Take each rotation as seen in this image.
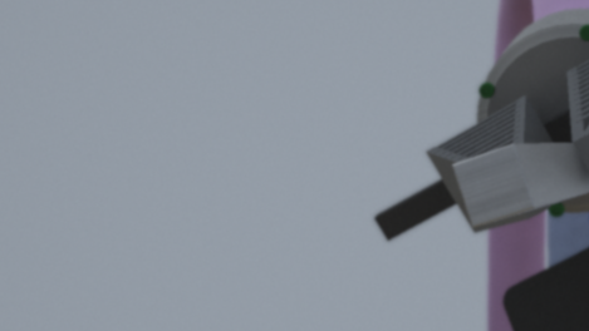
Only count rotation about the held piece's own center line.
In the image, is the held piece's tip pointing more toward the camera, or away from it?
Toward

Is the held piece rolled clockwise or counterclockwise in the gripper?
Clockwise
